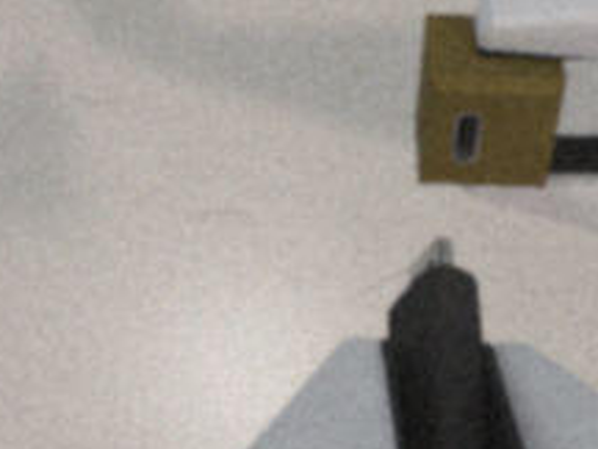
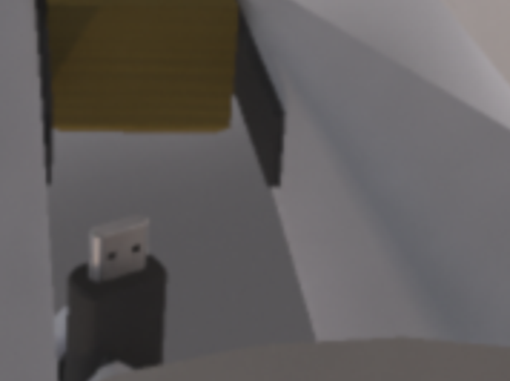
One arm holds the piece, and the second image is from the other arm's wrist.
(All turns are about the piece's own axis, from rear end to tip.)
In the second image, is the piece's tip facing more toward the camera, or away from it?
Toward
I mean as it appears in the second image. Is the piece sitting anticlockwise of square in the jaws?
Yes
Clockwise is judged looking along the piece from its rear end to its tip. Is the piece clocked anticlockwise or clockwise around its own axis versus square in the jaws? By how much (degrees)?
Clockwise, 28 degrees
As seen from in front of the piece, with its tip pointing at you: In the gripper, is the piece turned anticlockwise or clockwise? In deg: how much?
Anticlockwise, 28 degrees
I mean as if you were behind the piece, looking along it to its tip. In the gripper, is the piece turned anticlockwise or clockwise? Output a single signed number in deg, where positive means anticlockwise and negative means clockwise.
-28
